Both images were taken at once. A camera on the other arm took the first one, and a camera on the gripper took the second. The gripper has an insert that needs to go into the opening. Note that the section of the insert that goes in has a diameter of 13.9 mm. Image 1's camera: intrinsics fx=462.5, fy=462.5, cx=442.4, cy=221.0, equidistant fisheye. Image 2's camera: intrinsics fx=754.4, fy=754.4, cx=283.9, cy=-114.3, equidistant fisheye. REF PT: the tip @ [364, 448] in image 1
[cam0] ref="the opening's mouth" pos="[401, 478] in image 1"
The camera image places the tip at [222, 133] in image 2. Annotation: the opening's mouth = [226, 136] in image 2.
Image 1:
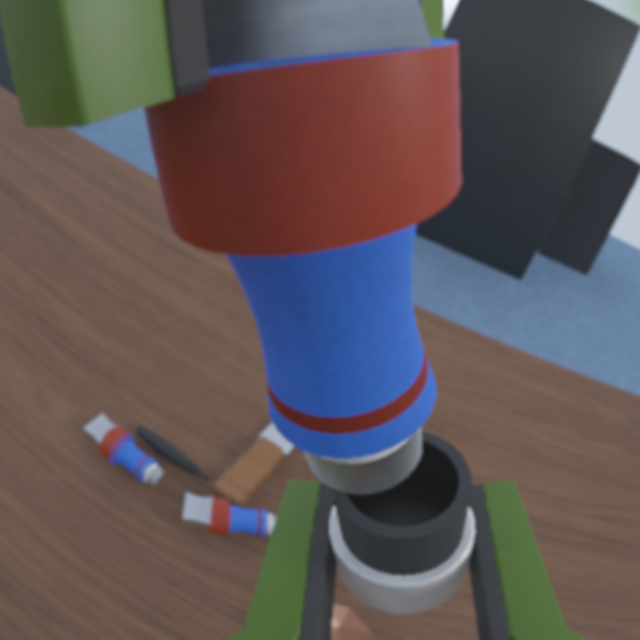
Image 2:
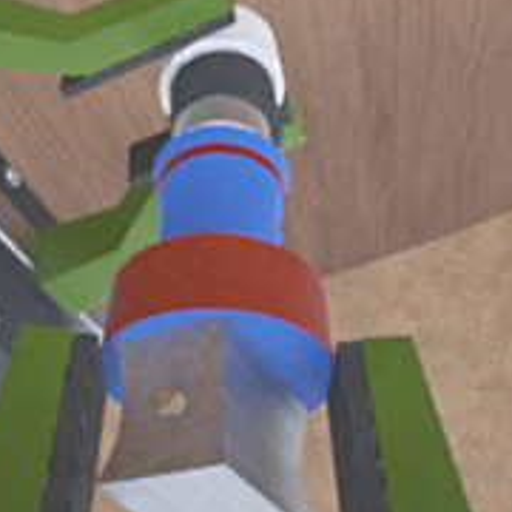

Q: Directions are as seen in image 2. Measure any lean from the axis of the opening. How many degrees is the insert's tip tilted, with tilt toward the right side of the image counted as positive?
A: 4.2°
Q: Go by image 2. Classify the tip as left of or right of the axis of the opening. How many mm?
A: 1 mm left
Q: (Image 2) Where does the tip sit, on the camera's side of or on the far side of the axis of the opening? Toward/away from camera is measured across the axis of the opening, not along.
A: camera's side
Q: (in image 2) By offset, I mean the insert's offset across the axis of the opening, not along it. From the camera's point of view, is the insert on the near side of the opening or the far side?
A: The near side.
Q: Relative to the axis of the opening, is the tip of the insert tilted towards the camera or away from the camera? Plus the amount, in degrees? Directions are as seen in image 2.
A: 3.8 degrees away
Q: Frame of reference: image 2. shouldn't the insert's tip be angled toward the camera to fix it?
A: yes
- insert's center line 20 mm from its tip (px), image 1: [335, 317]
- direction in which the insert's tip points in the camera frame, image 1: [0.03, 0.90, 0.42]
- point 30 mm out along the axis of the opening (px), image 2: [243, 289]
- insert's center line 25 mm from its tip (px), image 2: [219, 255]
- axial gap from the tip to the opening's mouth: 4 mm
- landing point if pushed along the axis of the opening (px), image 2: [220, 114]
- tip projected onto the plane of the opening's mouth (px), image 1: [366, 470]
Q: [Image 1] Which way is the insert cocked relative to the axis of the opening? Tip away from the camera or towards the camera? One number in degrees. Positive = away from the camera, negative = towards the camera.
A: 2.2
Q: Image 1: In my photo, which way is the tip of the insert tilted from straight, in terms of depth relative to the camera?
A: Away from the camera
